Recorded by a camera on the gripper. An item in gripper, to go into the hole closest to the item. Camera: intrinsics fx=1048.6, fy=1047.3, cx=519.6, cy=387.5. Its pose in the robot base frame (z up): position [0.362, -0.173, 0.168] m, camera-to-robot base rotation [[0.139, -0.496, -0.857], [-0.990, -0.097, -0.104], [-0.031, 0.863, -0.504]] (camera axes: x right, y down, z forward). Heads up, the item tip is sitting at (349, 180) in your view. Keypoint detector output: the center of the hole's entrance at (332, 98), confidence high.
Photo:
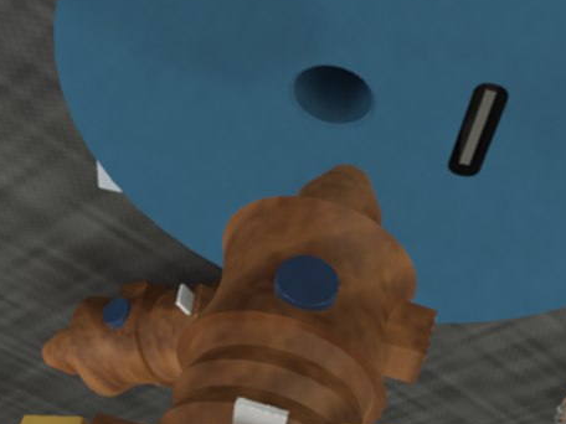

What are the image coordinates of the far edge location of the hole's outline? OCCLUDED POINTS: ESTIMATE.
(328, 125)
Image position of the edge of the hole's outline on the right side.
(371, 106)
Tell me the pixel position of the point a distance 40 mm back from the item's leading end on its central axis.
(276, 396)
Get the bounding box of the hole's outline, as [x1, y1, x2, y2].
[292, 68, 372, 126]
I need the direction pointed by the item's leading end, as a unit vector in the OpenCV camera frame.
[0.15, -0.81, 0.57]
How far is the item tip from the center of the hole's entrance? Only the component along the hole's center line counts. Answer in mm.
21.7 mm
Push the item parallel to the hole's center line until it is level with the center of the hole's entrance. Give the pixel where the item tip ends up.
(365, 77)
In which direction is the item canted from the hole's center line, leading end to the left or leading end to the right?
right
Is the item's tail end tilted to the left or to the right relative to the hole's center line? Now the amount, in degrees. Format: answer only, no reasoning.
left, 8 deg
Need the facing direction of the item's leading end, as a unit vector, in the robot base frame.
[-0.06, -0.12, -0.99]
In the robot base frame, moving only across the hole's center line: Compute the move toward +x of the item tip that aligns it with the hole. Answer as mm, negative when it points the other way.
-5.5
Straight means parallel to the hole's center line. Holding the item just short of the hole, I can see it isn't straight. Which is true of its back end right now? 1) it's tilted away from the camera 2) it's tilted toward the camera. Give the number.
2
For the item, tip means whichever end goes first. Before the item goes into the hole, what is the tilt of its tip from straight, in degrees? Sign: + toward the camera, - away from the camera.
-3°
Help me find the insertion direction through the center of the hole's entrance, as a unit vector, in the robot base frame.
[0.00, 0.00, -1.00]
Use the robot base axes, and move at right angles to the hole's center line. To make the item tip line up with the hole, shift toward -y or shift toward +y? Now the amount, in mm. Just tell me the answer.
+y, 5.3 mm
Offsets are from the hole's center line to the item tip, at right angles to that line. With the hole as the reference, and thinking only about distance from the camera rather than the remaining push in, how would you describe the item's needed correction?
Further from the camera
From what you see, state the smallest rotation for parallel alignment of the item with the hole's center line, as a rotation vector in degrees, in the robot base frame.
[7, -4, 0]
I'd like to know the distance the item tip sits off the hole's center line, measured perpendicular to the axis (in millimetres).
7.6 mm
